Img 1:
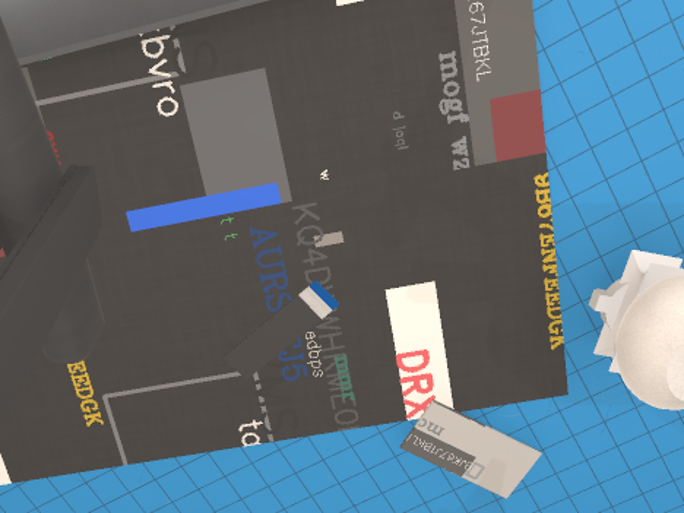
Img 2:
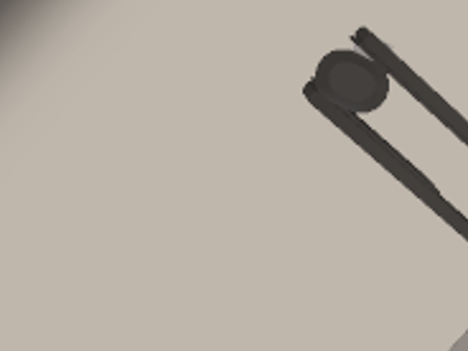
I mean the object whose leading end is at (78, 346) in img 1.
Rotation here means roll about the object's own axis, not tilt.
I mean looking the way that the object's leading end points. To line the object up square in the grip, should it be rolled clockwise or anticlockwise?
Anticlockwise
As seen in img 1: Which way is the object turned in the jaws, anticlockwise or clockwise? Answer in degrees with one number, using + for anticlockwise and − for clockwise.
-16
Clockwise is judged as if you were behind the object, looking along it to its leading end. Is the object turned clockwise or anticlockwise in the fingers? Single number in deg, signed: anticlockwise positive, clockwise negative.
-16
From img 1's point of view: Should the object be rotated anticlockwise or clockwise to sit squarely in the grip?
Anticlockwise
